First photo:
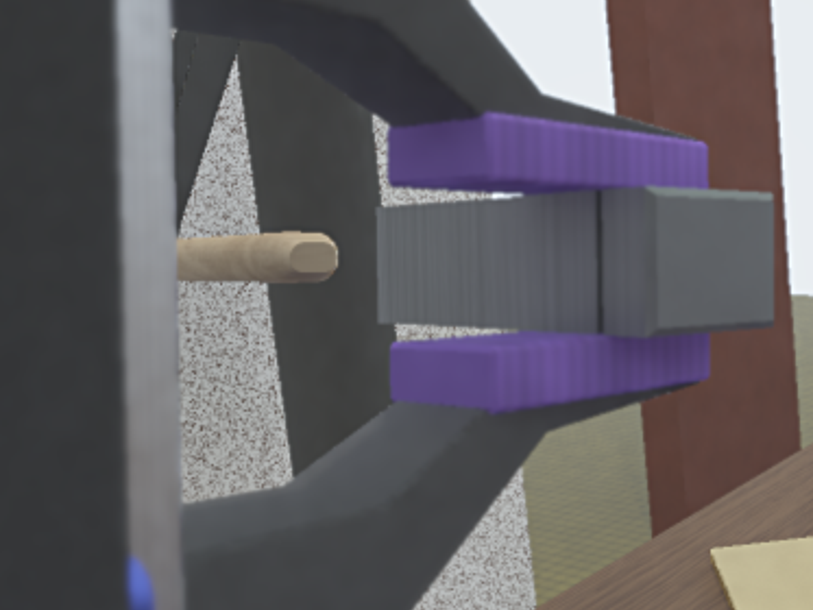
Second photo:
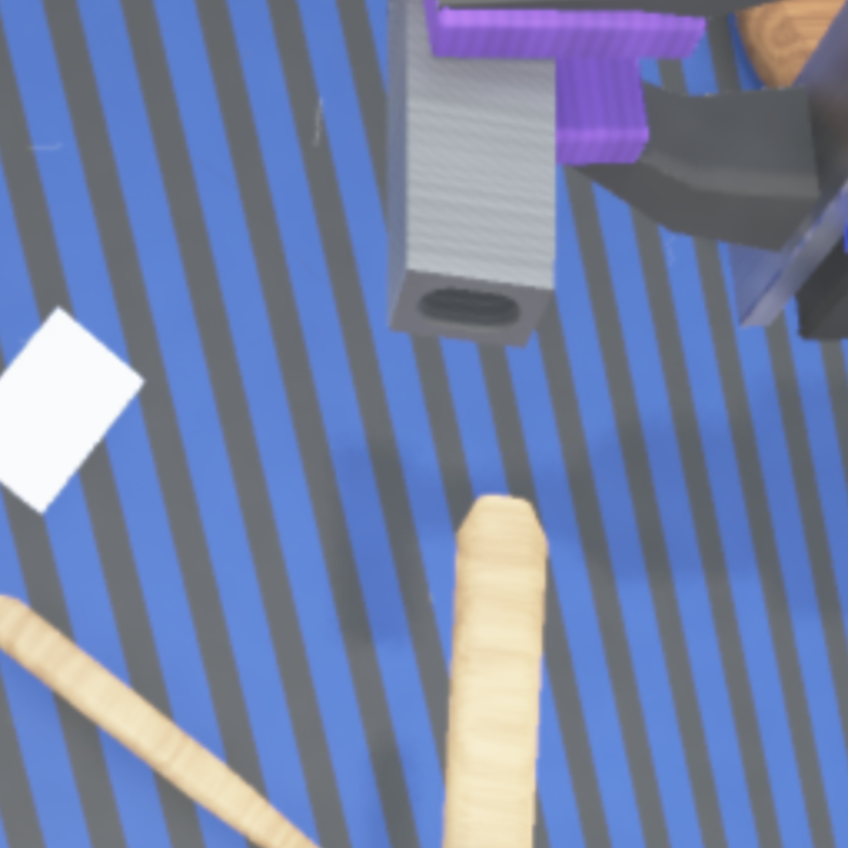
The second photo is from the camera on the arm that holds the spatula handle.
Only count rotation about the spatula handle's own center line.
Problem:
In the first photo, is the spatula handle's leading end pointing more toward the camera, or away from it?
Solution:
Toward
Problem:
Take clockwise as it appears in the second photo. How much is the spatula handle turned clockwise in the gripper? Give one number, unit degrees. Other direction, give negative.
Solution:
13
